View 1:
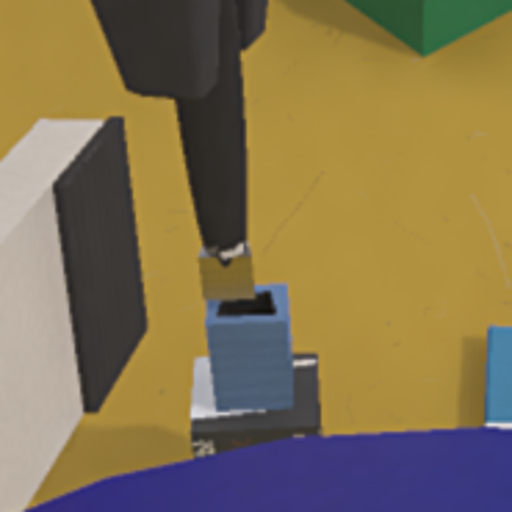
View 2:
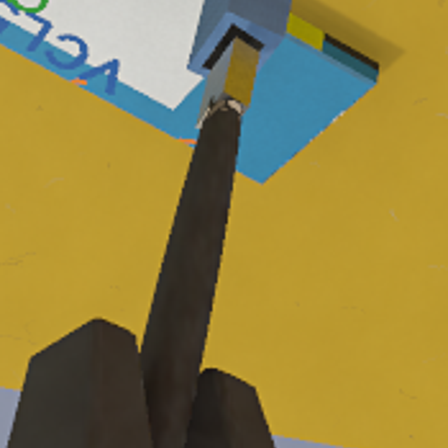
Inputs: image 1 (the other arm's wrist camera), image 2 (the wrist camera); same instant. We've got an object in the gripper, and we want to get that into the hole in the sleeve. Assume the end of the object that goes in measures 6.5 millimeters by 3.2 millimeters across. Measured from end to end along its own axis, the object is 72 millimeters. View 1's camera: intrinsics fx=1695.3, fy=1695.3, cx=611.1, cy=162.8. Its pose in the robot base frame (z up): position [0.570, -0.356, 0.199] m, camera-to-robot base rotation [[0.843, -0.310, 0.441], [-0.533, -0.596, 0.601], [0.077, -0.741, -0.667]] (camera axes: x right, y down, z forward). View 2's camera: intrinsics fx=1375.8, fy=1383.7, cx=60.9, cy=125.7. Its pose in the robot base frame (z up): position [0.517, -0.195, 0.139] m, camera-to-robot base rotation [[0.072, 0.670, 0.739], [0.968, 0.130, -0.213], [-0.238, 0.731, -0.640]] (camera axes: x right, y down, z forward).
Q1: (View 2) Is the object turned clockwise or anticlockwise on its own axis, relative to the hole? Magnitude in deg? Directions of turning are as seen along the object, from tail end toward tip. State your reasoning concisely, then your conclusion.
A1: Across its tip, its midline runs from (221, 54) to (249, 66)
Matched to the hole, that would run from (221, 54) to (249, 66)
So it's rolled about 0°
=> 0 degrees
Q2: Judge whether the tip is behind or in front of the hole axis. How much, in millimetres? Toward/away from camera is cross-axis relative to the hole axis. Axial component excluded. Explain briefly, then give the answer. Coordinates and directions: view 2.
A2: View 2: tip at (235, 60), hole at (234, 53)
View 1: tip at (230, 291), hole at (246, 303)
Let g be the gap along the axis, d the offset away from view 2's camera, and s the offset to the right in view 2
s ≈ 0.3 mm
In view 2 it looks 0.6 mm out along the axis: 0.71 g + 0.7 d = 0.6
In view 1 it looks -1.9 mm across the axis (right is positive): 0.98 d - 0.2 s = -1.9
Solving: g = 2.7 mm, d = -1.9 mm
=> 1.9 mm in front
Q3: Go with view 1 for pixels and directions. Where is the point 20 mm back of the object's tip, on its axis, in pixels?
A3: (217, 176)
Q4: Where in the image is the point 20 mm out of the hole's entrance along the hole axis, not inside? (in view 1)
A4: (235, 191)
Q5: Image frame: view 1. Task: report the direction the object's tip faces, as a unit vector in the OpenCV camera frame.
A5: [-0.08, 0.74, 0.67]
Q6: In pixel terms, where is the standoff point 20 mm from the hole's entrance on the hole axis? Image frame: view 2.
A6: (201, 198)
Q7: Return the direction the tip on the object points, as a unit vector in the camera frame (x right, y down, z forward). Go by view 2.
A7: [0.24, -0.73, 0.64]
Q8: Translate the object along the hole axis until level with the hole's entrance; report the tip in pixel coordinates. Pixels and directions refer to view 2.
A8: (239, 41)
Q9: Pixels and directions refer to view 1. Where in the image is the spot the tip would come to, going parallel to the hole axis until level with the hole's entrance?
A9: (231, 306)
